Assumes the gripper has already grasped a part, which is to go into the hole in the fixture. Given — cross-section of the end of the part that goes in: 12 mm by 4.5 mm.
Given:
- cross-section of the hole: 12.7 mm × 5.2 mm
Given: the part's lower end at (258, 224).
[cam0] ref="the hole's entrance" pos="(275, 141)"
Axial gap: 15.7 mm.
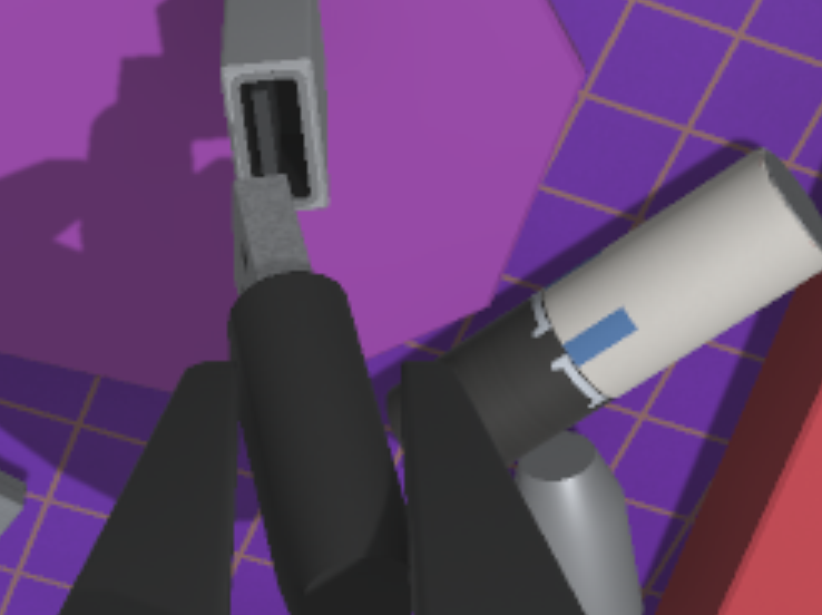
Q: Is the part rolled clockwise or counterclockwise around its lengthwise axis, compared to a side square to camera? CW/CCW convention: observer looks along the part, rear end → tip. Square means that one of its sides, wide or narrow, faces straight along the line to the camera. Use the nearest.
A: Clockwise
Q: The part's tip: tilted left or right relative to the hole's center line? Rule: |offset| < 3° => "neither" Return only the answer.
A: Left
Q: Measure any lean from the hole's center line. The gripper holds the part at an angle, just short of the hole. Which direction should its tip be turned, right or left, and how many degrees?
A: Right, 11.7 degrees
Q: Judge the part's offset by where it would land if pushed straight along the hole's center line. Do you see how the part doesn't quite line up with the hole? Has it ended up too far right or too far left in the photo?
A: It's ended up too far left.
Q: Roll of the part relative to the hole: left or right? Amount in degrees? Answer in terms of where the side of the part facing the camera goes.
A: Right, 5.6°
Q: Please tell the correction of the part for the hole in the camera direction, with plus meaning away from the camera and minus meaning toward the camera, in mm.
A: +1.1 mm
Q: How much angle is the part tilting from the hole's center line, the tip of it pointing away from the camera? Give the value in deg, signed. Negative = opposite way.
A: -14.3
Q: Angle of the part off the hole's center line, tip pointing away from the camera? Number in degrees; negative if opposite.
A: -14.3
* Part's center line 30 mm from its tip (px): (332, 512)
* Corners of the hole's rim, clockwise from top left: (238, 82), (296, 77), (311, 197), (255, 202)
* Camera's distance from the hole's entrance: 20.2 cm
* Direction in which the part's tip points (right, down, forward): [-0.20, -0.73, 0.65]
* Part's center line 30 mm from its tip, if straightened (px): (252, 447)
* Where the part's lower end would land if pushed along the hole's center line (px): (261, 130)
